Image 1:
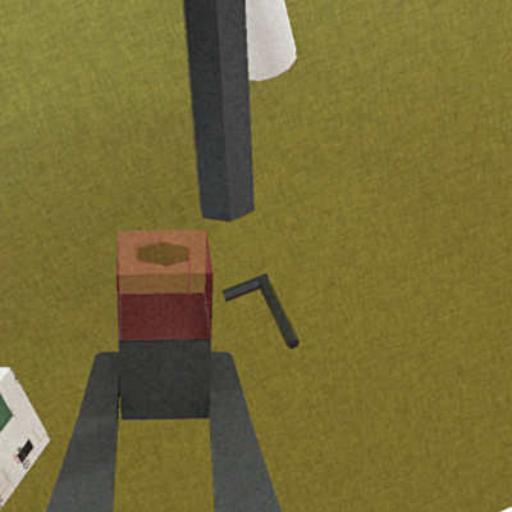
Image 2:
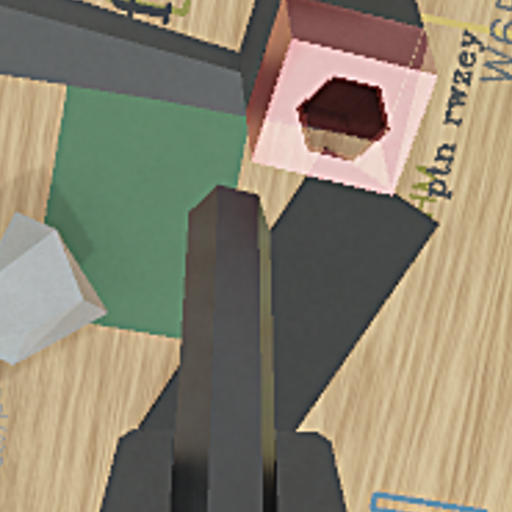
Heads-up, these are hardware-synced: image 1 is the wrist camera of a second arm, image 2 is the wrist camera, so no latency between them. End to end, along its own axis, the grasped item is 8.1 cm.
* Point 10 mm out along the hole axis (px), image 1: (163,186)
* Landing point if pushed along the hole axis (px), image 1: (224,280)
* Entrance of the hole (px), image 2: (343,119)
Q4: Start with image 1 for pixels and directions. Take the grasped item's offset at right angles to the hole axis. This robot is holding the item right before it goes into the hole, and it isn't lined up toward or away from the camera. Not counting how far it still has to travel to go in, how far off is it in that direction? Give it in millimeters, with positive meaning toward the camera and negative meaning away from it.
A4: +9.4 mm
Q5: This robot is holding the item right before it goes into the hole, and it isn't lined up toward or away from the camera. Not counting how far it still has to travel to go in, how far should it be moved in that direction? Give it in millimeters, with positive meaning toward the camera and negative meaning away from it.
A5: -9.4 mm
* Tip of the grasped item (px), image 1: (226,209)
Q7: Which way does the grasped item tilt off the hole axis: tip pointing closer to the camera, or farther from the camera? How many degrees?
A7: 5 degrees farther
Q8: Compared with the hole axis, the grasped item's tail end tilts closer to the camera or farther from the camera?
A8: Closer
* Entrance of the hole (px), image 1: (163,251)
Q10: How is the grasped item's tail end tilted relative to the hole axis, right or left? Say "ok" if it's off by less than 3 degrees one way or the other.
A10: Left
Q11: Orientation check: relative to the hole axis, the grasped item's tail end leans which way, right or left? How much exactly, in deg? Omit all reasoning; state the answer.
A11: 5 degrees left
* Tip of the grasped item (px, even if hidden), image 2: (229,220)
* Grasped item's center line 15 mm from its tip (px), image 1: (219,100)
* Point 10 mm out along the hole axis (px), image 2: (353,168)
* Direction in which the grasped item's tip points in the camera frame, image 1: [0.10, 0.79, 0.60]
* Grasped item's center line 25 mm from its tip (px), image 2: (227,337)
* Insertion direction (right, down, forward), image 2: [-0.05, -0.62, 0.78]
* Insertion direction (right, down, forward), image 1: [0.00, 0.85, 0.53]
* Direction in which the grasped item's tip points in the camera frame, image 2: [0.00, -0.53, 0.85]
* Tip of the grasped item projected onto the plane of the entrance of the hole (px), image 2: (224,167)
